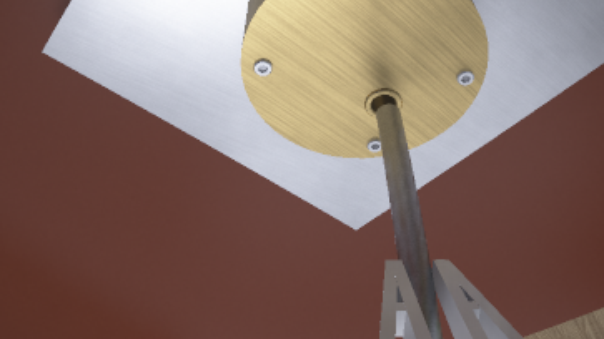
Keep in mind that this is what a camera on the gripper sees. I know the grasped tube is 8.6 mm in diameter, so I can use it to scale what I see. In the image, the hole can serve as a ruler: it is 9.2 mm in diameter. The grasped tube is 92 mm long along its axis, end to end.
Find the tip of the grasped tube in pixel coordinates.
[388, 113]

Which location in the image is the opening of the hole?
[383, 105]

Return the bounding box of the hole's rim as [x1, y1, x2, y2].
[371, 95, 396, 115]

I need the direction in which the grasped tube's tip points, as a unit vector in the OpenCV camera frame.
[0.00, -0.77, 0.64]

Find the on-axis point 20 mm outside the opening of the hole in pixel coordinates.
[390, 142]

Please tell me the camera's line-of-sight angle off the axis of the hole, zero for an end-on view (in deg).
39 degrees

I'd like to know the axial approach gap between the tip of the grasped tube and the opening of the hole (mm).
9.9 mm

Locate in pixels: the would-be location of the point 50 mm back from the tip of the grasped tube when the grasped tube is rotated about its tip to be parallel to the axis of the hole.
[408, 227]

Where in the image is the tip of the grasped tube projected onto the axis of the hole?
[387, 122]

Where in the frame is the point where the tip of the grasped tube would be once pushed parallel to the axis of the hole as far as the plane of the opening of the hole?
[384, 96]

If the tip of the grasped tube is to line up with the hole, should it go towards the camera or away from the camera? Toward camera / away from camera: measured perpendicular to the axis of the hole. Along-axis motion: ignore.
away
